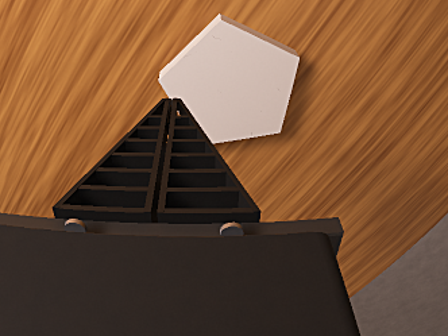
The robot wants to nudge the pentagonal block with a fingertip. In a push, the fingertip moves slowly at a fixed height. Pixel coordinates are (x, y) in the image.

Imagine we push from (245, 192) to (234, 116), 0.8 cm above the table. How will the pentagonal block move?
It slides along with almost no turn.

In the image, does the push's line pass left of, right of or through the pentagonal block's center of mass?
Through it

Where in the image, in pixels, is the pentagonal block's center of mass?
(231, 85)
